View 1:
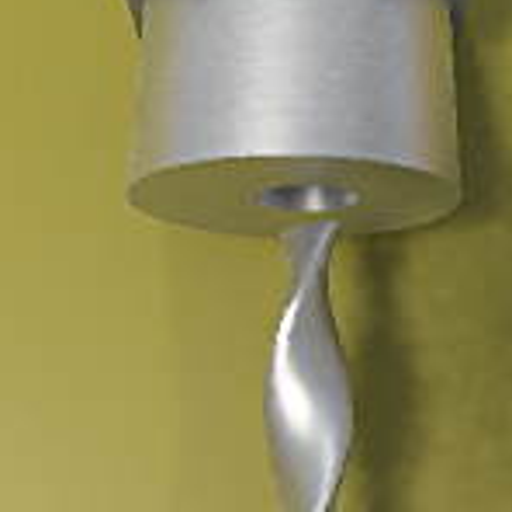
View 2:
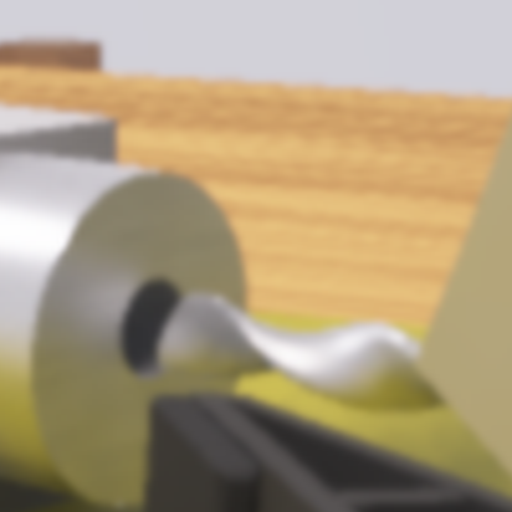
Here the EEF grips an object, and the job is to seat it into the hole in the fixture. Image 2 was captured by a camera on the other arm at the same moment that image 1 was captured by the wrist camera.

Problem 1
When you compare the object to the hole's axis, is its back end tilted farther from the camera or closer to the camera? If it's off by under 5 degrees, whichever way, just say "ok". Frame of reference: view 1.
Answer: ok
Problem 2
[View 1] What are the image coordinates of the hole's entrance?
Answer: x=306, y=198
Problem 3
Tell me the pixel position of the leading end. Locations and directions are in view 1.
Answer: x=309, y=229
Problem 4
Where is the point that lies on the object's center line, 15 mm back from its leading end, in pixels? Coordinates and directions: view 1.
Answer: x=308, y=397
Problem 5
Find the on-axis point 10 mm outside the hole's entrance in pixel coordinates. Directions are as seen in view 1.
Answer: x=305, y=304
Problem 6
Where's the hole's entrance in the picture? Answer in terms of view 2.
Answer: x=153, y=328
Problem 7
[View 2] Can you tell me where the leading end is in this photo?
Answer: x=178, y=330
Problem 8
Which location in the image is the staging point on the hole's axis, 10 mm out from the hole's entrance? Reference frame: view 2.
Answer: x=227, y=342
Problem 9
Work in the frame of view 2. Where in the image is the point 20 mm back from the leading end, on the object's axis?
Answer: x=331, y=359
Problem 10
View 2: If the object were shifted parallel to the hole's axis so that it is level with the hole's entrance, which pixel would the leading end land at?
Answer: x=156, y=326
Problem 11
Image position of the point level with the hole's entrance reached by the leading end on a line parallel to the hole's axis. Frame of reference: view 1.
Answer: x=310, y=198
